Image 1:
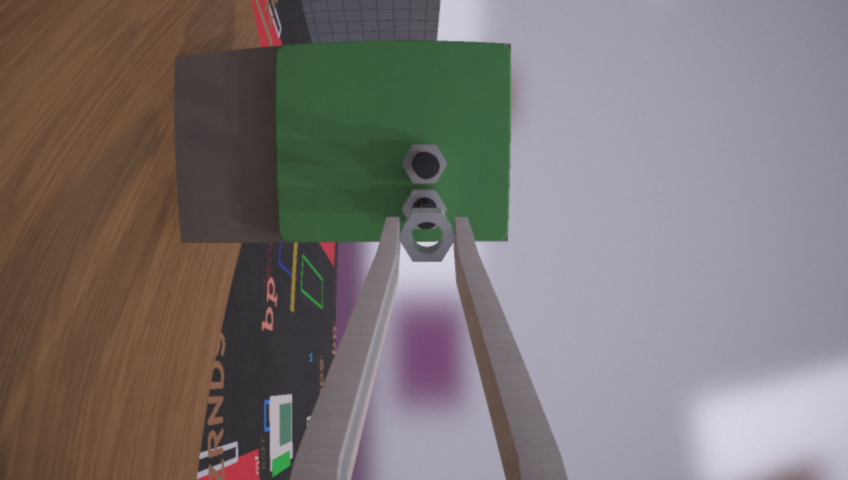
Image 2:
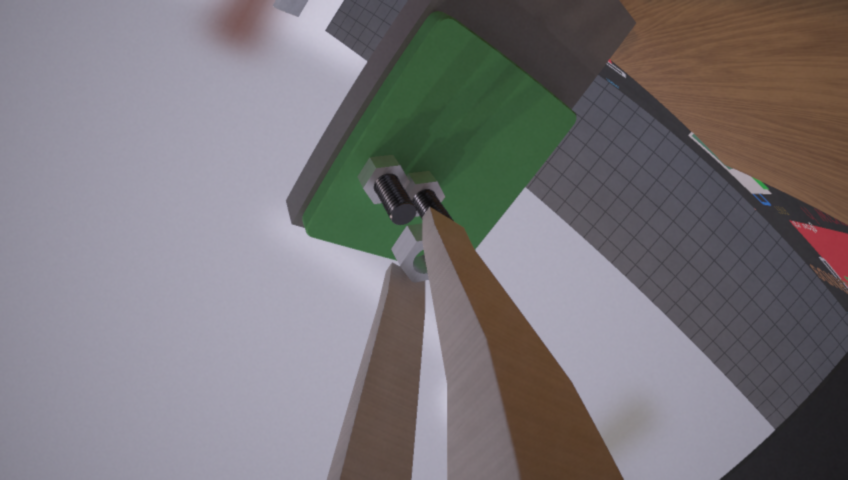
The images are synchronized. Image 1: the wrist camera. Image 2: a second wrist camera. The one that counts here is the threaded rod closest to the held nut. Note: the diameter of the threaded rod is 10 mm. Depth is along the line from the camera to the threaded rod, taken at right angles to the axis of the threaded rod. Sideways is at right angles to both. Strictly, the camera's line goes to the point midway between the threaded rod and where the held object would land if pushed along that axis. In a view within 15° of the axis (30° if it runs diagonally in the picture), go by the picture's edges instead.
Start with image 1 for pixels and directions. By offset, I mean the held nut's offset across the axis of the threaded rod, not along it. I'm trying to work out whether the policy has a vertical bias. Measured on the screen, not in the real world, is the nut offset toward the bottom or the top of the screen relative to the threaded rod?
Bottom
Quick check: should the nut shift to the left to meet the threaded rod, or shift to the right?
It should shift to the right.
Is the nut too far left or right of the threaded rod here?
left
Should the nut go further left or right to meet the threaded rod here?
right
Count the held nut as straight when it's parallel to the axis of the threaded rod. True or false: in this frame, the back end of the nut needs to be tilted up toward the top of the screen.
True
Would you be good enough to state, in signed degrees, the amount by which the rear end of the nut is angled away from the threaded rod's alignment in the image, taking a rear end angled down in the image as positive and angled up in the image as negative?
+2.6°
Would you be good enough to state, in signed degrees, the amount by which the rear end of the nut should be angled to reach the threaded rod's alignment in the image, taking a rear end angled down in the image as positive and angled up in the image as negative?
-2.6°
